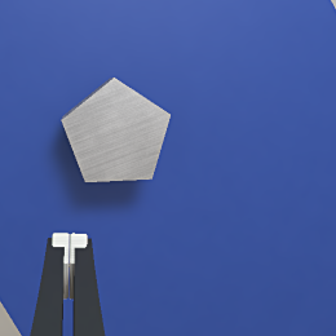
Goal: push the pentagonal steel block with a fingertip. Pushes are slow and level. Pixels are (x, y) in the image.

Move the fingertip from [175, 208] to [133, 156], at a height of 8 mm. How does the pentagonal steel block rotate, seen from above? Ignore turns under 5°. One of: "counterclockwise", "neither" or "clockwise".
neither
